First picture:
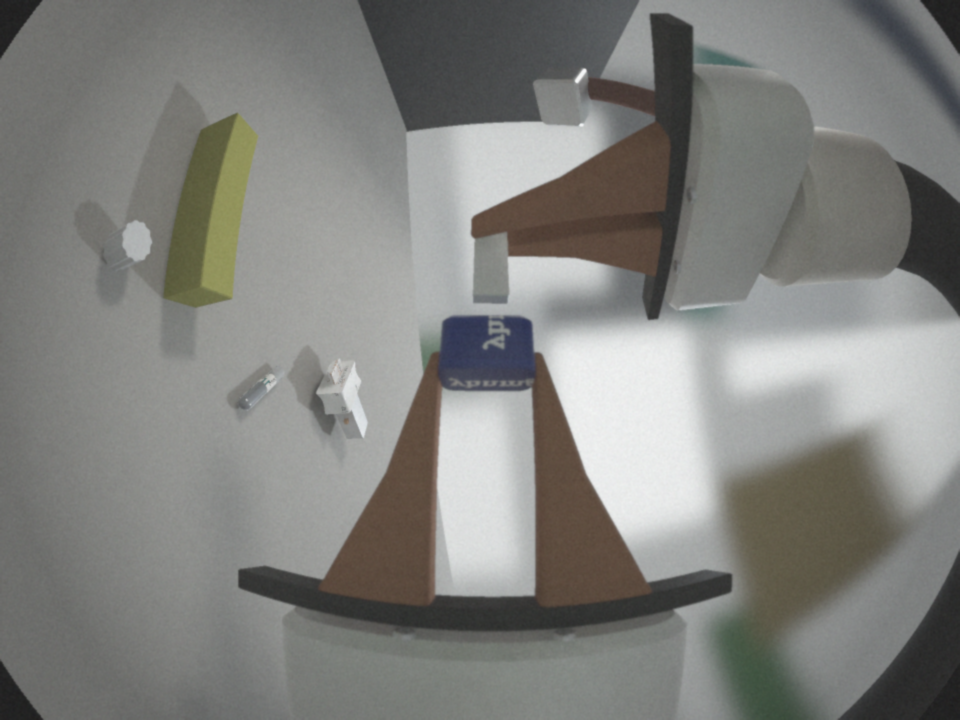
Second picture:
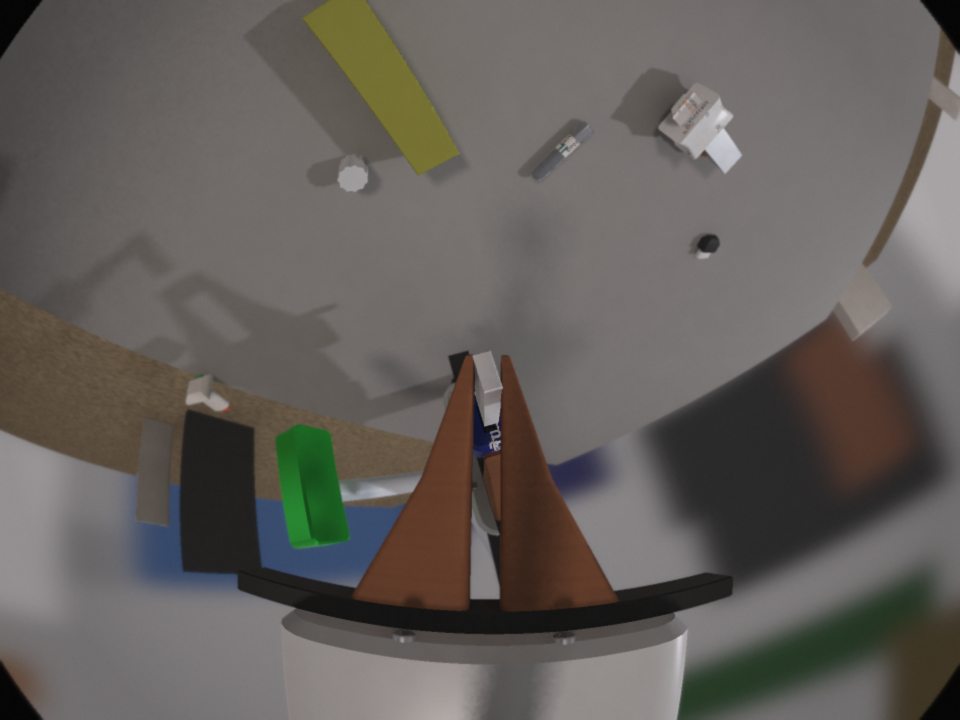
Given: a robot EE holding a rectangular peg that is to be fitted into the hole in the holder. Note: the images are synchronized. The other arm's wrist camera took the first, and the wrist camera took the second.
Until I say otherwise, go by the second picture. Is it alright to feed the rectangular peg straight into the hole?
Yes. It's lined up and straight, so slide it straight in.

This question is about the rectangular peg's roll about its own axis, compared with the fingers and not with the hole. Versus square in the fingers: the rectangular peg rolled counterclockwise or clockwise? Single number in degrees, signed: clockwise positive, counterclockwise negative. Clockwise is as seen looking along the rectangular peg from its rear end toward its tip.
-17
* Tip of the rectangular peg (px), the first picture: [491, 299]
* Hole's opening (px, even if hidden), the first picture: [490, 328]
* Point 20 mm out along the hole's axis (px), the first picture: [490, 274]
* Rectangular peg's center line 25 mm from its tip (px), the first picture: [490, 241]
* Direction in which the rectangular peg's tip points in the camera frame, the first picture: [-0.01, 0.91, -0.42]
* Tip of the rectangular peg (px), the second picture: [487, 410]
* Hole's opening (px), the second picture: [486, 417]
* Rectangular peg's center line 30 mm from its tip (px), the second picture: [487, 377]
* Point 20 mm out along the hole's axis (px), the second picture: [487, 400]
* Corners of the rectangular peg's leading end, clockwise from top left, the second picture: [475, 397], [489, 393], [498, 422], [484, 426]
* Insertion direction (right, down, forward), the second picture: [0.01, 0.43, 0.91]
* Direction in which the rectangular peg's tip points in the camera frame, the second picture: [0.01, 0.43, 0.90]
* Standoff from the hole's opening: 10.1 mm
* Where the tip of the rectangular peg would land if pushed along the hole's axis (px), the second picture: [486, 417]
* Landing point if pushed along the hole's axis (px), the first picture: [491, 328]
